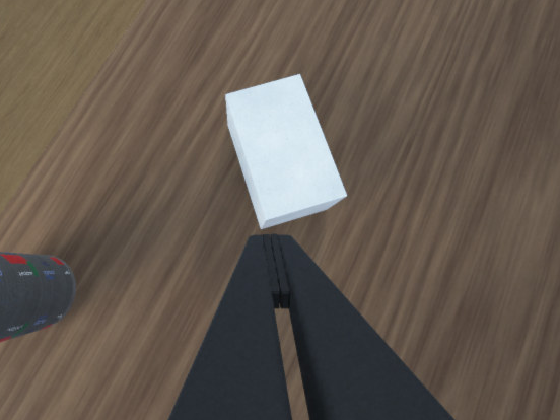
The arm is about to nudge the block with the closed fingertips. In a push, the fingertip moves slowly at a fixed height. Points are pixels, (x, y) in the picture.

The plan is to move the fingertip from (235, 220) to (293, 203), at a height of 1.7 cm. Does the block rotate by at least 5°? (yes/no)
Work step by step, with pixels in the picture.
In the picture, it goes mostly right.
The center of mass is at (279, 155). Projected to the push's height, it's at (277, 159).
The push's line passes below the center of mass.
Pushing right, below the center of mass, turns it counterclockwise.
Answer: yes
